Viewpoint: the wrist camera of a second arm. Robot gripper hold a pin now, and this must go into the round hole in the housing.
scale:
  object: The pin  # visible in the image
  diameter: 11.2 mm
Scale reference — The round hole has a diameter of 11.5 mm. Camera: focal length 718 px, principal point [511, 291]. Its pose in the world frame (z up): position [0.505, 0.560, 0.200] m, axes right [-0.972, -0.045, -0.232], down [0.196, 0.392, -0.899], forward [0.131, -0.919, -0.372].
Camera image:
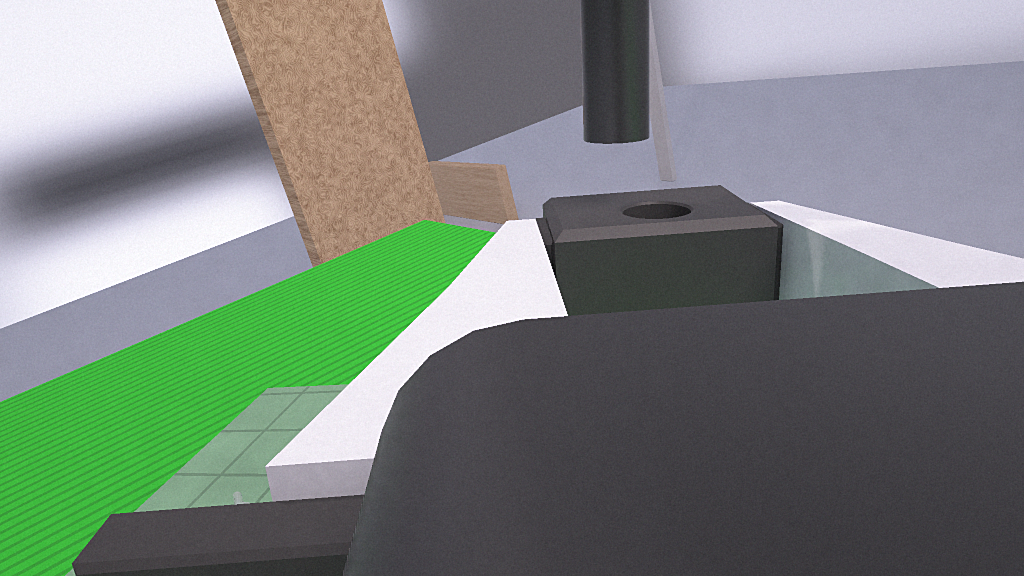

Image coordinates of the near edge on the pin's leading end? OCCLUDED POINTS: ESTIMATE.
[615, 143]
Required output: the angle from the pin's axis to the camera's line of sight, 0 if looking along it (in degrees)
81.7
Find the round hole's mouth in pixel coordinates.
[656, 209]
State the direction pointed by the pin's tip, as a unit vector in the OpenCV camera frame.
[0.06, 0.94, 0.34]
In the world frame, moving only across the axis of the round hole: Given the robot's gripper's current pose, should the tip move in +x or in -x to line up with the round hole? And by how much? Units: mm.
6 mm -x
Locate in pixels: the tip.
[616, 138]
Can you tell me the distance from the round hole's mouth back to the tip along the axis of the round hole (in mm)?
12
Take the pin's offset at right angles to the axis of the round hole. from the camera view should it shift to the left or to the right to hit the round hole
to the right
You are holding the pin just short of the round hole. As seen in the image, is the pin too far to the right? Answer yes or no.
No
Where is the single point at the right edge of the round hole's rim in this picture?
[690, 208]
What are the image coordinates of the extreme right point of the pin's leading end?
[649, 137]
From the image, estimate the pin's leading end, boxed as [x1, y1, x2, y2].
[583, 133, 649, 143]
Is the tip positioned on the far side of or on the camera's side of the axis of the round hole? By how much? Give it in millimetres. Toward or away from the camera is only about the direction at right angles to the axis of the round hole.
4 mm to the far side
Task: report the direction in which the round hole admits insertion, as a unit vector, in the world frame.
[0.16, 0.05, -0.99]
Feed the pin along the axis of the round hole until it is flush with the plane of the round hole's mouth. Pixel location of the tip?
[617, 204]
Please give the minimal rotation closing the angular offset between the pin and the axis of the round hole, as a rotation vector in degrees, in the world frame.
[0, 0, 0]
